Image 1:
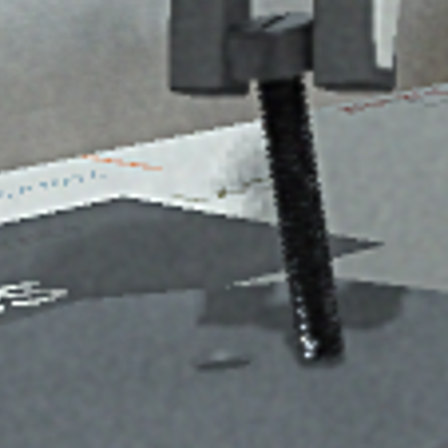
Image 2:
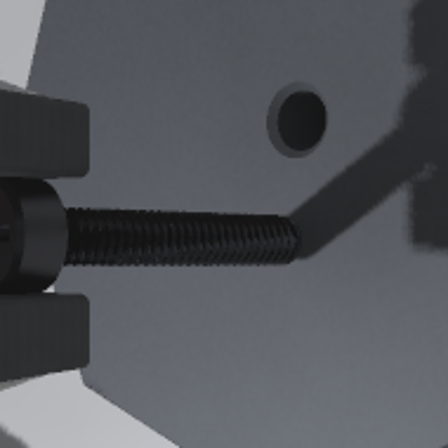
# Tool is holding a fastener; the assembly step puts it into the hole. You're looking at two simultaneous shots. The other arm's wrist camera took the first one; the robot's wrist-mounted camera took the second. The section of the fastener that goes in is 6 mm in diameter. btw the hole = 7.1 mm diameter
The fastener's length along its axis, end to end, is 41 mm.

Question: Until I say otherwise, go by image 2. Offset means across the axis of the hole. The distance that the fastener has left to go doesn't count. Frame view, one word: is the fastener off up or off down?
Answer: down

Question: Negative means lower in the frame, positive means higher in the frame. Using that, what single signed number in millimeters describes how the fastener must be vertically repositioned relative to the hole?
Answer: +14.0 mm

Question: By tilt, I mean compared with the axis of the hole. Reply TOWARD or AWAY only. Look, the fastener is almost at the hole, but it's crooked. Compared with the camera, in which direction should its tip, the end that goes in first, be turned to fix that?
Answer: AWAY
